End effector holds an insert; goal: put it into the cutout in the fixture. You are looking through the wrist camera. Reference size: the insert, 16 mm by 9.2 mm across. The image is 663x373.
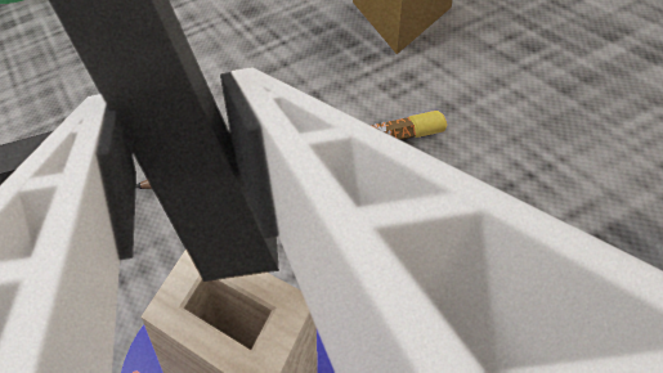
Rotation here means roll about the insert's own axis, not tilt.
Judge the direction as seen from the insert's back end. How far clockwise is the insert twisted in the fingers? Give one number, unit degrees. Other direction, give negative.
11
